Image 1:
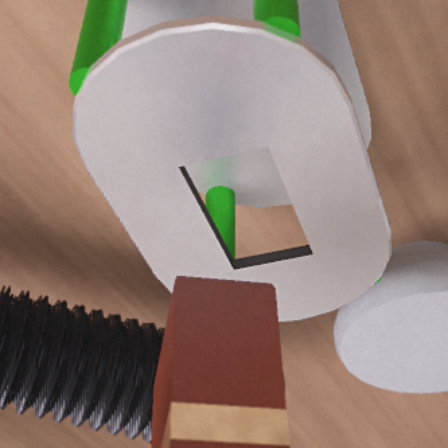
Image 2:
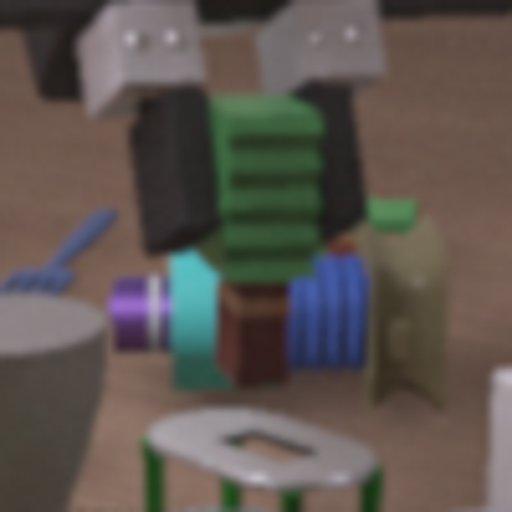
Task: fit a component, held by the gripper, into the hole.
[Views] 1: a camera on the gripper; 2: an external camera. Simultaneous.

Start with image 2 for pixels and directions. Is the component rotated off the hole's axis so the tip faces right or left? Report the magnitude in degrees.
1 degree left
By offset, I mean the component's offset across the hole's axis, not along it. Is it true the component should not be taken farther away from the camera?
No
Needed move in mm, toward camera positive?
-3.4 mm
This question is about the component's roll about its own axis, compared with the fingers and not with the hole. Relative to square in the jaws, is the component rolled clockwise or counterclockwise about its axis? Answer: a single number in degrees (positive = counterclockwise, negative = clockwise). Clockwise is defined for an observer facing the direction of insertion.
-10
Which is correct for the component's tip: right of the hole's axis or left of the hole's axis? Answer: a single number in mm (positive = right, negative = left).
-3.5
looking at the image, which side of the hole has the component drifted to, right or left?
left
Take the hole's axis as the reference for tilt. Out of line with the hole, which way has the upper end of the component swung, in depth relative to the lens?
Away from the lens
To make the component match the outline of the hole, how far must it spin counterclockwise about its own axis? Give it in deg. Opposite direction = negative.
28
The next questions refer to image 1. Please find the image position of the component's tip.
[210, 332]
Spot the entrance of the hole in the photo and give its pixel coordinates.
[249, 213]
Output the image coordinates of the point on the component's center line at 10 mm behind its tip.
[211, 414]
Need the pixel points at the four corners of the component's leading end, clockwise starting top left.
[177, 275], [271, 283], [239, 382], [156, 376]
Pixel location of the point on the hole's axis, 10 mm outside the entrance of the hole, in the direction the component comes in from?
[250, 277]
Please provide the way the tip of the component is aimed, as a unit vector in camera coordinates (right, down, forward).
[-0.02, -0.66, 0.75]
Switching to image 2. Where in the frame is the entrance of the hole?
[267, 446]
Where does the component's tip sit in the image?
[250, 375]
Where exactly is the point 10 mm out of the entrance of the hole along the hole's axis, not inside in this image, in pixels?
[267, 400]
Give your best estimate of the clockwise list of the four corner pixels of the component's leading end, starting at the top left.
[216, 364], [263, 363], [286, 386], [237, 388]
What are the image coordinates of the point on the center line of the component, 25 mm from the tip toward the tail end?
[254, 254]
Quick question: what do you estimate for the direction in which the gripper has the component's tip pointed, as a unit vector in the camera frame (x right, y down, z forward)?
[0.00, 0.95, 0.30]
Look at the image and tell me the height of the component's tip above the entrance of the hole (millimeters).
16.3
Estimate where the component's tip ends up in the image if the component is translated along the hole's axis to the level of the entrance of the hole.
[250, 451]
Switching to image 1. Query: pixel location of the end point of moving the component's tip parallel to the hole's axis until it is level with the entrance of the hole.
[213, 222]
